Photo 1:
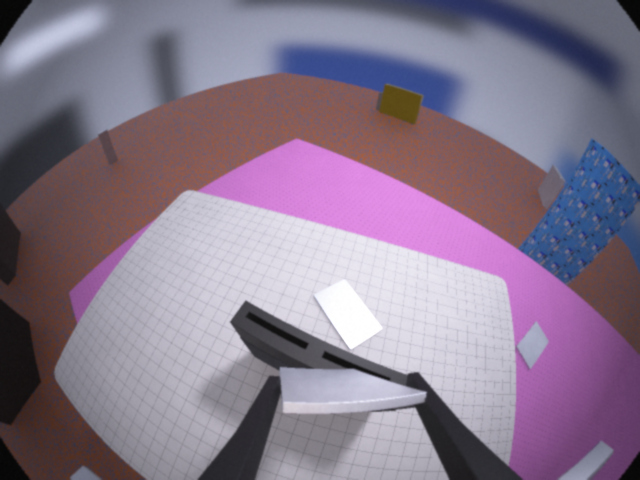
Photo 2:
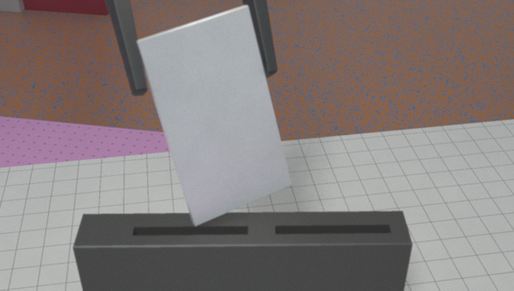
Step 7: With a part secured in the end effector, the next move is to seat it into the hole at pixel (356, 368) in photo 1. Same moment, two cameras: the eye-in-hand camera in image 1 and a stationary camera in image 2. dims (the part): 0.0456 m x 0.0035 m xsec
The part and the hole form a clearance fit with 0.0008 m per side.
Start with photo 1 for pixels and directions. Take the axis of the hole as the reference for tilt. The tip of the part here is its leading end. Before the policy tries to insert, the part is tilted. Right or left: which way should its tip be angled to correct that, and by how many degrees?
Right, 6 degrees
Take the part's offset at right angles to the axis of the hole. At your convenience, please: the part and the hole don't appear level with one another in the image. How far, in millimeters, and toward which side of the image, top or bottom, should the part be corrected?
Toward the top, 2 mm
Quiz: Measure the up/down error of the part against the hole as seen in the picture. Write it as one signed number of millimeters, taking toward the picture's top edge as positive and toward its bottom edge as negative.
-2 mm
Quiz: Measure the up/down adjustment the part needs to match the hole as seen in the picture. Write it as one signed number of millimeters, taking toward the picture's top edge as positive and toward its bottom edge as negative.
+2 mm
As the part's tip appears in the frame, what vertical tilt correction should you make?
Tip tilted down
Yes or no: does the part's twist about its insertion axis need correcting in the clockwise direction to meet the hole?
Yes
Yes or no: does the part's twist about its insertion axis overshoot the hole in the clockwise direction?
No
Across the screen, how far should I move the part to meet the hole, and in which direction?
25 mm to the right
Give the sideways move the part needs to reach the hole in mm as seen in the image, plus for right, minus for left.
+25 mm
